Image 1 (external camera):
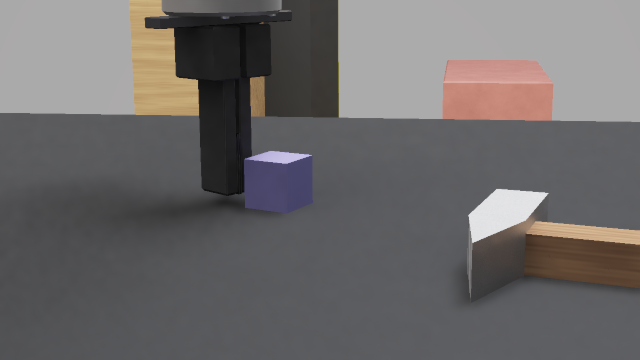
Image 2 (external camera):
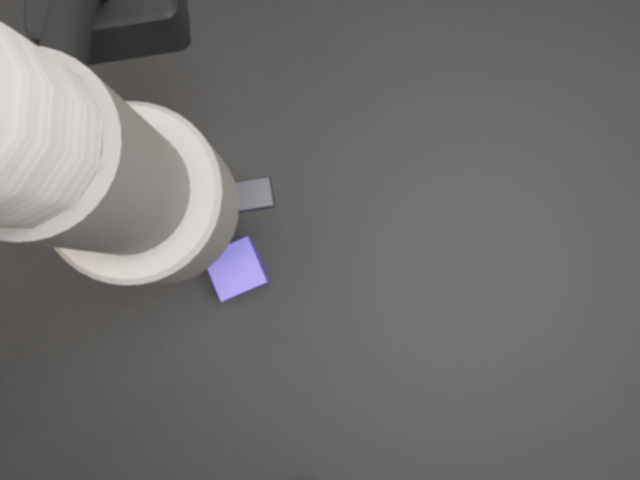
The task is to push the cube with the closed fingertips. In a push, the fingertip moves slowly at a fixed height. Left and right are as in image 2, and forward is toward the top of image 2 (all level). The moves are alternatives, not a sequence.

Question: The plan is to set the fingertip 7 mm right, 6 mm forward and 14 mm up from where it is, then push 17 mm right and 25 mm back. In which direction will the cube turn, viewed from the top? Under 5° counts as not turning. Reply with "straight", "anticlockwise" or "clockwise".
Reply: clockwise

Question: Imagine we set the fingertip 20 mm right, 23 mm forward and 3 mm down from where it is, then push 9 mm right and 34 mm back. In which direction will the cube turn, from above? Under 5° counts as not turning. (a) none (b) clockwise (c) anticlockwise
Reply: b

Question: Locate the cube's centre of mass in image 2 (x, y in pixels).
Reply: (237, 269)

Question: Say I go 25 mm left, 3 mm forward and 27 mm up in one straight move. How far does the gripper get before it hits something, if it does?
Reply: All the way

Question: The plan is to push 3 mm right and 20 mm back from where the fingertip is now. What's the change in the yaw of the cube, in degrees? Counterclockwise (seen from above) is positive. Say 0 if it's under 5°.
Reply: 32

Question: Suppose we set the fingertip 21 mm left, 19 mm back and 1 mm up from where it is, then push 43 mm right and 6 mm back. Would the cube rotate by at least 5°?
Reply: Yes

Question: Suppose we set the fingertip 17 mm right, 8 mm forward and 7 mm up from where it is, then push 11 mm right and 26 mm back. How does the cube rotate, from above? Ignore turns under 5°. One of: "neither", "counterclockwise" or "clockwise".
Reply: clockwise

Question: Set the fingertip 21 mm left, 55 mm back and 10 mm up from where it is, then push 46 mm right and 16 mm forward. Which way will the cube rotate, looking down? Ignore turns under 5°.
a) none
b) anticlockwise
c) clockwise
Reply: b

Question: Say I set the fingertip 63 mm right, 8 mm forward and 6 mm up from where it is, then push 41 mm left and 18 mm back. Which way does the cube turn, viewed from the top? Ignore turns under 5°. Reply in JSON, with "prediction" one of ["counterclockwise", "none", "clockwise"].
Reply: {"prediction": "counterclockwise"}

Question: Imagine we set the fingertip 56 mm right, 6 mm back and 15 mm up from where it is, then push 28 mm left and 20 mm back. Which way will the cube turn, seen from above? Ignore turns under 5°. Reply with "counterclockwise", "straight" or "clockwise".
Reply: clockwise
